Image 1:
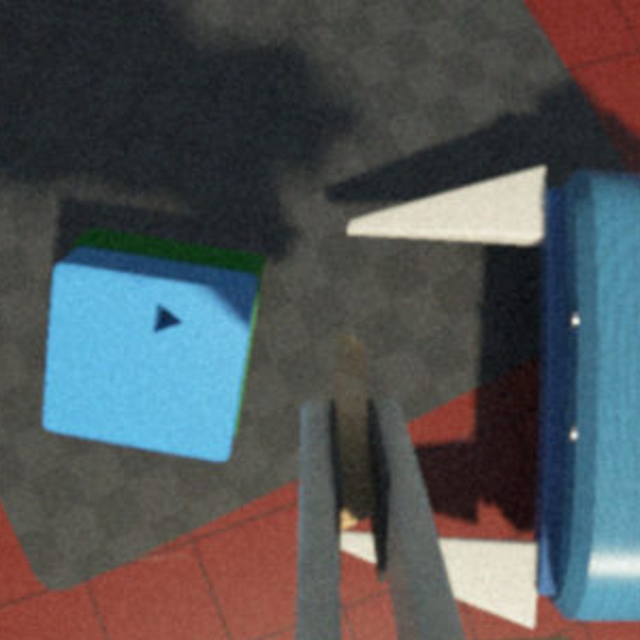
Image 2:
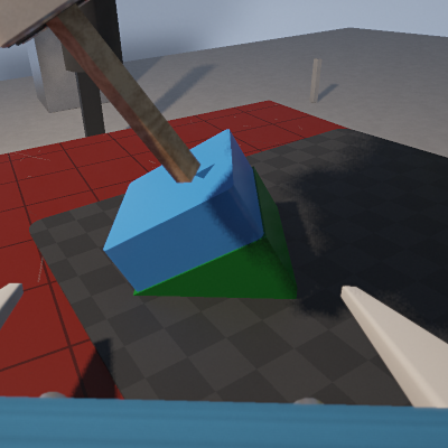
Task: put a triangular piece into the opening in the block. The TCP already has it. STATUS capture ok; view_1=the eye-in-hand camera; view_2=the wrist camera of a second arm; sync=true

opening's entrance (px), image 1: [164, 319]
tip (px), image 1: [344, 342]
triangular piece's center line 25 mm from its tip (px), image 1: [346, 383]
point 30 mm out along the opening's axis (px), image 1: [146, 352]
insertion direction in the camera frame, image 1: [0.03, -0.33, 0.94]
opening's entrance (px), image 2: [204, 172]
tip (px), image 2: [189, 176]
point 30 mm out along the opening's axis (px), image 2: [163, 108]
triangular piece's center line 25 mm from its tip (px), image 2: [129, 102]
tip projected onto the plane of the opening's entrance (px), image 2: [226, 234]
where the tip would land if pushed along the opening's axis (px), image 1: [342, 319]
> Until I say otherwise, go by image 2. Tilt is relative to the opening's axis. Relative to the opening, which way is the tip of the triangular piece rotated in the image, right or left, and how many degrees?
Right, 5.3 degrees
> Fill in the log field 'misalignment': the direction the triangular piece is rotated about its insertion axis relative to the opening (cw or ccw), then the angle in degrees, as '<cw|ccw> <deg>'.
ccw 10.3
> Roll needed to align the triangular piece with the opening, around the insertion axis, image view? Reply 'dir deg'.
cw 10.3
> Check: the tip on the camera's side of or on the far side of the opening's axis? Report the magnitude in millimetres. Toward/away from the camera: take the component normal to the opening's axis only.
53.6 mm to the camera's side
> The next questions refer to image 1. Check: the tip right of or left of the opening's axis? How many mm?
52.3 mm right
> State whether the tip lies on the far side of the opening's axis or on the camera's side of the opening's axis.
camera's side
